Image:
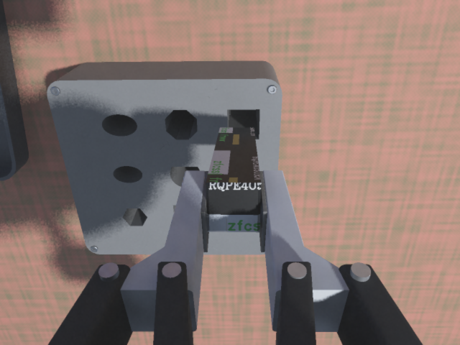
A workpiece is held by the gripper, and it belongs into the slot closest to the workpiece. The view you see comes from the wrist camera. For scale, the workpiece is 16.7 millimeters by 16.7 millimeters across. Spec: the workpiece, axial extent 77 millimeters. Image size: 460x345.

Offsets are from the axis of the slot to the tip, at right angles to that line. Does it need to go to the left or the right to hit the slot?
right

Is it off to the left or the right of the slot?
left

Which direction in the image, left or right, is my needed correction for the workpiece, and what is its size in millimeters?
Right, 4 mm

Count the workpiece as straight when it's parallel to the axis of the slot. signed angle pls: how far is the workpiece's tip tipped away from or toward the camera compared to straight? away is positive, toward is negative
+10°
